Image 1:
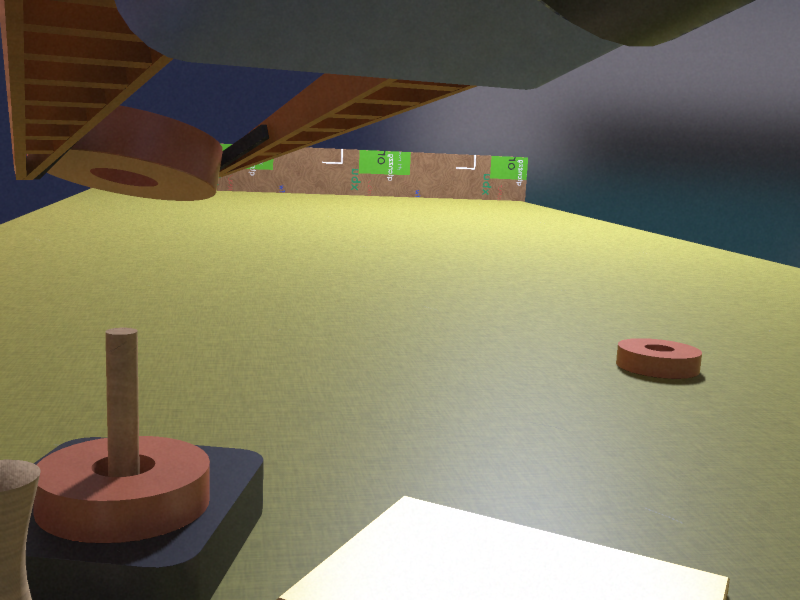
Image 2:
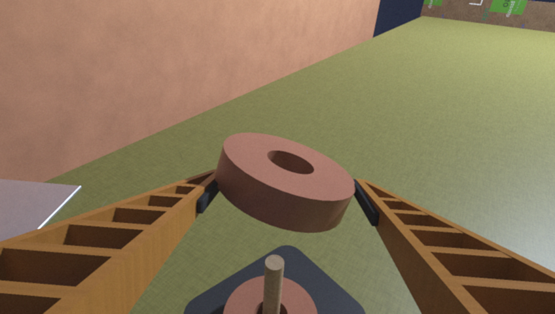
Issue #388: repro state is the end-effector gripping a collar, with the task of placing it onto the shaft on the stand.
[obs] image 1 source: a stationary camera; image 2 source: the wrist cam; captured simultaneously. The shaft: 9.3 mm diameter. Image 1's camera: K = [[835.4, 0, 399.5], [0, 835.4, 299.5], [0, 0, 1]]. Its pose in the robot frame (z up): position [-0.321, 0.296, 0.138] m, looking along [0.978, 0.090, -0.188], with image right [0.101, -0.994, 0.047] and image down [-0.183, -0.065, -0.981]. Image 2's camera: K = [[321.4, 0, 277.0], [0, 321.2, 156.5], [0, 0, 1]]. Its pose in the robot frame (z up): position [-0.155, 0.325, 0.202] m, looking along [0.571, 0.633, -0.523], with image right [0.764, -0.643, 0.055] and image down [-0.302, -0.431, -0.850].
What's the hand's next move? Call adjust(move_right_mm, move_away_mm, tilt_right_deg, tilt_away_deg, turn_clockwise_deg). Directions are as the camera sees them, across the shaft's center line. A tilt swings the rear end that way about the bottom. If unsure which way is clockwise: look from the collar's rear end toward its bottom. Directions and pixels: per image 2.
adjust(0.1, 3.9, -15, -10, 0)
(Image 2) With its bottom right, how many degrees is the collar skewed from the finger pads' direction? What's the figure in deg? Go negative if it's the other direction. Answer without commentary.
-16
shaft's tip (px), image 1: (121, 331)
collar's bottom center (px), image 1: (124, 177)
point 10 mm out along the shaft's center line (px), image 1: (121, 298)
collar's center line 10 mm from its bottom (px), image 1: (129, 144)
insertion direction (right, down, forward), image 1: [-0.05, 0.98, 0.19]
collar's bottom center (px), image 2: (279, 190)
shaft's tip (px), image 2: (274, 262)
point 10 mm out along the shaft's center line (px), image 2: (275, 247)
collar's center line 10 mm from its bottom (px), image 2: (288, 168)
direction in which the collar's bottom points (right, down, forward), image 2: [-0.31, 0.88, 0.35]
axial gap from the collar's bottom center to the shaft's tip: 46.5 mm
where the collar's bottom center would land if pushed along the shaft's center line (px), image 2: (274, 268)
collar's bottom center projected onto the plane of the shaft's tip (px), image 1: (126, 333)
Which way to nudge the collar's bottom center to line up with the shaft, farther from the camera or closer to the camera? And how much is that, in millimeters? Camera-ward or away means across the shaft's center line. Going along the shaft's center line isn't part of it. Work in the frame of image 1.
3.6 mm farther
